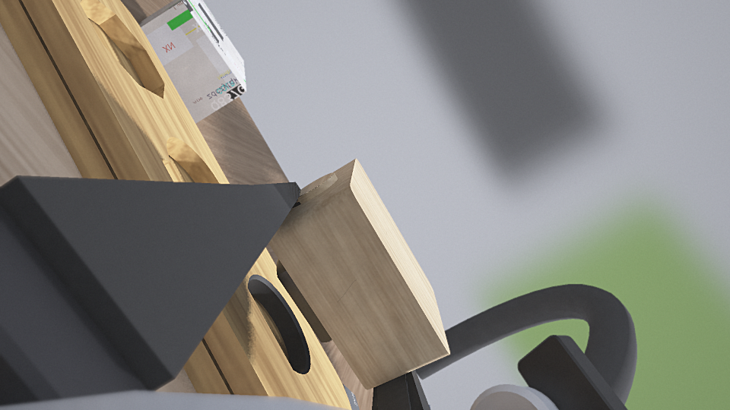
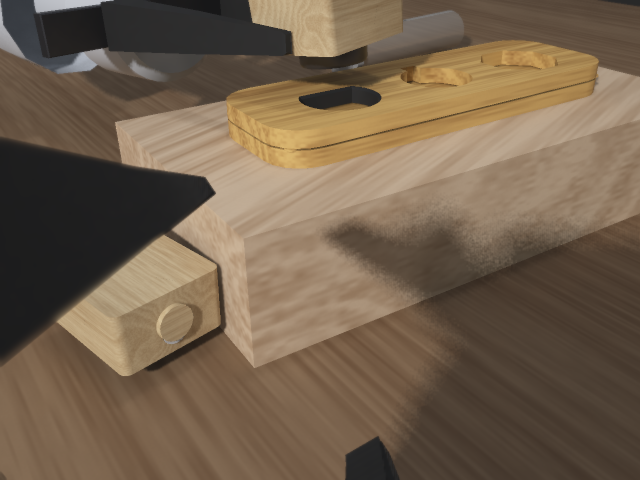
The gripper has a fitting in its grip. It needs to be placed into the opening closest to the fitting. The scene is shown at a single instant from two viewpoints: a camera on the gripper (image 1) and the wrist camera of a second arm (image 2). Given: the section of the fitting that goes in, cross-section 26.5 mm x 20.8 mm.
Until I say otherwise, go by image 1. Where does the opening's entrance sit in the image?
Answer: [280, 322]
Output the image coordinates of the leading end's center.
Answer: [303, 297]
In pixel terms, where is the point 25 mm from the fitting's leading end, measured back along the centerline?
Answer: [386, 253]
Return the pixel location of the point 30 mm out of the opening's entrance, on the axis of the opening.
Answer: [372, 268]
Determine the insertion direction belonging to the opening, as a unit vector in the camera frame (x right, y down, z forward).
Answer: [-0.86, 0.52, 0.05]
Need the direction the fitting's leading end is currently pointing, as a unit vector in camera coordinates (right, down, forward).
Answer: [-0.87, 0.47, 0.15]
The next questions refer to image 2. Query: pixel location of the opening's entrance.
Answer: [339, 97]
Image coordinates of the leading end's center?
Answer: [333, 61]
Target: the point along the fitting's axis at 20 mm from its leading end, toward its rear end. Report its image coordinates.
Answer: [327, 6]
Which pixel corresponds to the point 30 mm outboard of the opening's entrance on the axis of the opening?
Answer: [339, 15]
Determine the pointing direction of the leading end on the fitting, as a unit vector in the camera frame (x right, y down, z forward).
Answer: [0.11, 0.89, 0.44]
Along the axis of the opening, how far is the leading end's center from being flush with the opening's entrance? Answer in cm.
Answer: 1.1 cm
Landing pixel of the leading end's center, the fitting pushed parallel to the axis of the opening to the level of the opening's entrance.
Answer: [333, 90]
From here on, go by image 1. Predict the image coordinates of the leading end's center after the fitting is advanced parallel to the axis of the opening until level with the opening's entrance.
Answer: [267, 319]
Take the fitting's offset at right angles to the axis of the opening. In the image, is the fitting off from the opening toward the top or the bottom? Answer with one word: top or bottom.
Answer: top
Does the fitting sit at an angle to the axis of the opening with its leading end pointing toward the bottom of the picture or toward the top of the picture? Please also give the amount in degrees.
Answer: Up, 3°
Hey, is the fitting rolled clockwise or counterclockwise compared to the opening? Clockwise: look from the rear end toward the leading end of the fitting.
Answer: Counterclockwise
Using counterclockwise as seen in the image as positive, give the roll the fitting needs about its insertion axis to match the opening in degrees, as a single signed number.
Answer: -19
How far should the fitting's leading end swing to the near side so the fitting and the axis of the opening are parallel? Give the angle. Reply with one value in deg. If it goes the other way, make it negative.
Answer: 6
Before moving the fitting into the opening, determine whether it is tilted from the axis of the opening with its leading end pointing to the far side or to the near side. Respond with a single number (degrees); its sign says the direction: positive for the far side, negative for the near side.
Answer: 6
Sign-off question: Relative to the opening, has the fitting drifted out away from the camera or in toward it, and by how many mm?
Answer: In toward the camera, 8 mm
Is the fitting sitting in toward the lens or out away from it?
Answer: in
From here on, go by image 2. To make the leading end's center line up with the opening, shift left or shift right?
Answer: Right
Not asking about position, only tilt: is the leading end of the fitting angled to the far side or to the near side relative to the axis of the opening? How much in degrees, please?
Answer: Near side, 3°
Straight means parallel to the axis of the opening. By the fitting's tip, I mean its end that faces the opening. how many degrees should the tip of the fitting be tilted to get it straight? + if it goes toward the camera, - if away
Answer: -3°
